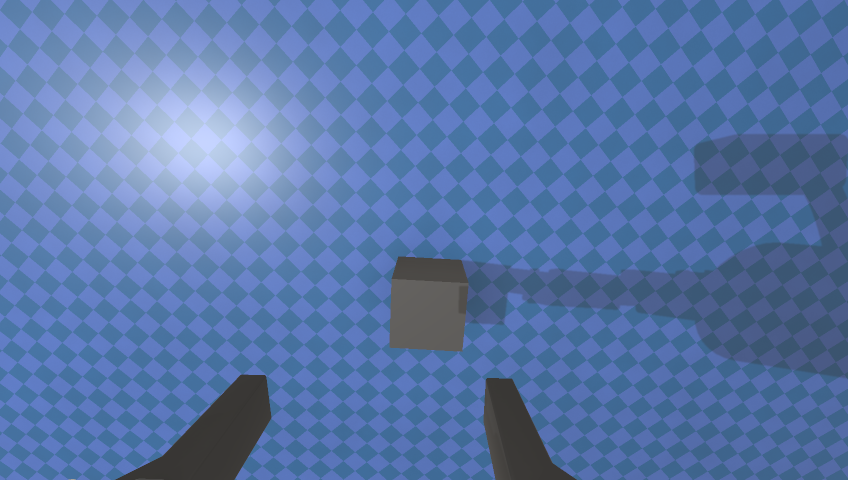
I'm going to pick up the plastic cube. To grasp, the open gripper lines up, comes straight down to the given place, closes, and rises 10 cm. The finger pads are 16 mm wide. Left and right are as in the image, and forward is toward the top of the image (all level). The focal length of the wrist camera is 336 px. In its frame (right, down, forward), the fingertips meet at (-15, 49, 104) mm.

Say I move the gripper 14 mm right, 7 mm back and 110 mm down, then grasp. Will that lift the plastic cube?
Yes
